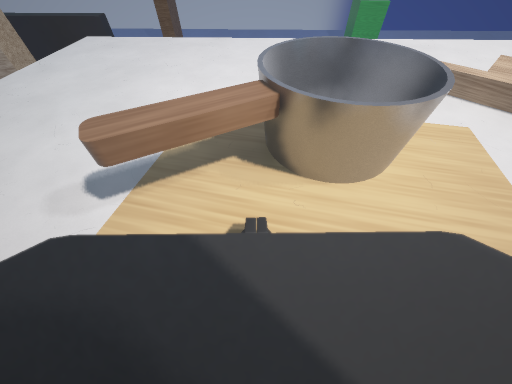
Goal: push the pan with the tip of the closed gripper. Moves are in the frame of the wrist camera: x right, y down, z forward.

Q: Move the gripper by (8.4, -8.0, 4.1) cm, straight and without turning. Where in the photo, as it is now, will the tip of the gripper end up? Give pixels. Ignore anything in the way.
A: (370, 110)

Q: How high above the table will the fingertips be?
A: 2.8 cm

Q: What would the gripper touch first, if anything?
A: The pan
